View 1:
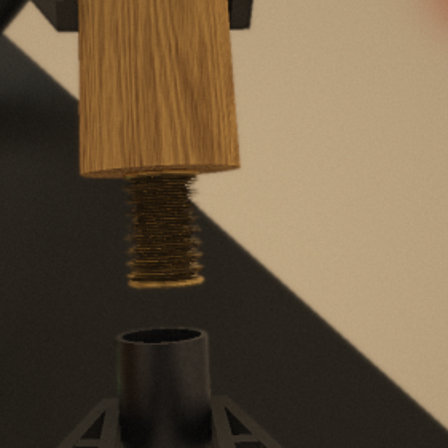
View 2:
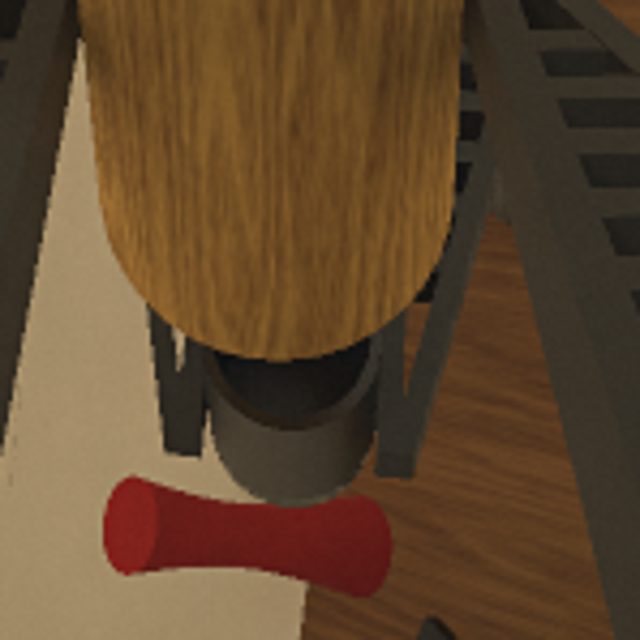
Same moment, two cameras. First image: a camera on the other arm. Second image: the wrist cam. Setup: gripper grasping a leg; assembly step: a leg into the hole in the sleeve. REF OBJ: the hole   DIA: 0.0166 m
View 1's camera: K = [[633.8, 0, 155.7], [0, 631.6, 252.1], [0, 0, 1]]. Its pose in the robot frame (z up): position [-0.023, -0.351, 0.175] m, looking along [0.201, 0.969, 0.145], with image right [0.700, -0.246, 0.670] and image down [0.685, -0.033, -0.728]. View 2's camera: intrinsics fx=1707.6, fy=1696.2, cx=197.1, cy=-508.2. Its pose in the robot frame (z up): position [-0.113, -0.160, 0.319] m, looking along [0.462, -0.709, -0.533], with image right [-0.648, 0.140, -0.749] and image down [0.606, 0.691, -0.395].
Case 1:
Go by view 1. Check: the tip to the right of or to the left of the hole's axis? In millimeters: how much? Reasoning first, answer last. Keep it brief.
Tip at (165, 284), hole at (161, 335)
Gap along the axis ≈ 10.8 mm
Pushed straight in, it lands at (168, 336)
Its miss has a component of 6.6 px to the right
Scale that way ≈ 4.85 px/mm
Offset = 6.6 / 4.85 = 1.4 mm
So: 1.4 mm right

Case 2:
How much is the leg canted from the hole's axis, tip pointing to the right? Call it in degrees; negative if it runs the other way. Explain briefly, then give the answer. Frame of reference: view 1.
Tip at (165, 284)
50 mm back along its center line: (154, 36)
If it were straight, that would be at (153, 36)
The difference has a component of 0.2 px to the right
At about 5.0 px/mm, that's 0.2 / 5.0 = 0.0 mm
Its rear end leans asin(0.0 / 50) = 0° that way
So: 0

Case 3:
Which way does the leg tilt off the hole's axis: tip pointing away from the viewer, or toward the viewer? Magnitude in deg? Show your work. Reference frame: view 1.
Tip at (165, 284)
50 mm back along its center line: (154, 36)
If it were straight, that would be at (153, 36)
The difference has a component of 0.5 px toward the viewer
At about 1.47 px/mm, that's 0.5 / 1.47 = 0.3 mm
Its rear end leans asin(0.3 / 50) = 0° that way
So: 0°

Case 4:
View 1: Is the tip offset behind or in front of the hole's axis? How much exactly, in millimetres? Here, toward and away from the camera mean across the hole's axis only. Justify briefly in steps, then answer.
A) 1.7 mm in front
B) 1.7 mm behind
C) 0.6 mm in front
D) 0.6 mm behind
View 1: tip at (165, 284), hole at (161, 335)
View 2: tip at (277, 272), hole at (290, 331)
Let g be the gap along the axis, d the offset away from view 1's camera, and s the offset to the right in view 1
s ≈ 1.4 mm
In view 1 it looks 10.3 mm out along the axis: 0.98 g + 0.18 d = 10.3
In view 2 it looks 5.3 mm out along the axis: 0.33 g - 0.94 d + 0.09 s = 5.3
Solving: g = 10.8 mm, d = -1.7 mm
So: A
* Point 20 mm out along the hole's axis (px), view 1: (156, 239)
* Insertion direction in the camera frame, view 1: [0.05, 1.00, 0.05]
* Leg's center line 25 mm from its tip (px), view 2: (274, 163)
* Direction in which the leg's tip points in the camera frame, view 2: [0.04, 0.72, 0.70]
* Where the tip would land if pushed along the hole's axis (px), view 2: (279, 312)
